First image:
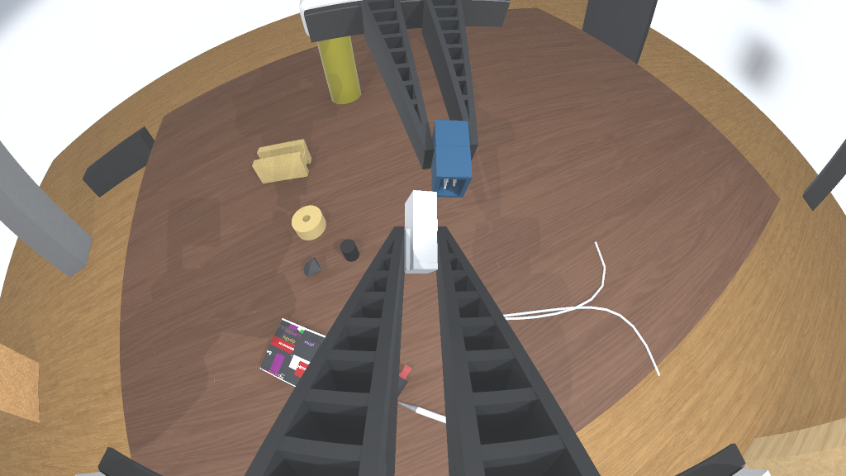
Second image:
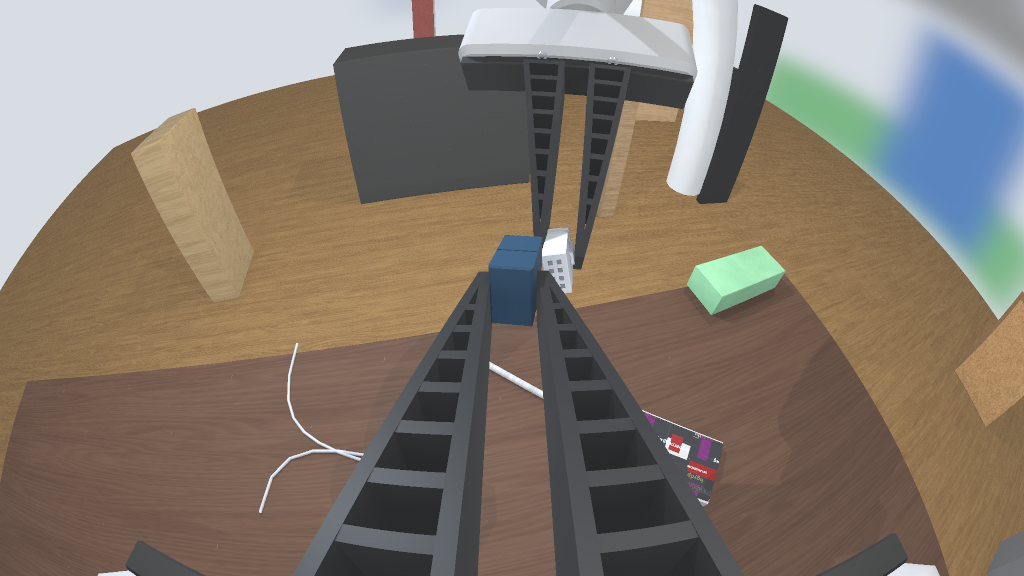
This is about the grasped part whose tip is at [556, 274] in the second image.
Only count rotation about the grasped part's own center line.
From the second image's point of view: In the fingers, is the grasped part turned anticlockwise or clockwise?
anticlockwise

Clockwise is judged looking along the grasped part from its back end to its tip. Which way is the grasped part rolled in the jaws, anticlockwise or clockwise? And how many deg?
clockwise, 14°

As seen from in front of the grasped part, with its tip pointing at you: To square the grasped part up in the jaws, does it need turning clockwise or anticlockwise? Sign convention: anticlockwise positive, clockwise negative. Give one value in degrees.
-14

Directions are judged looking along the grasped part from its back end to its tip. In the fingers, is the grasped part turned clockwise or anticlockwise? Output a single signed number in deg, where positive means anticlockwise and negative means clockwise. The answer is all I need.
-14
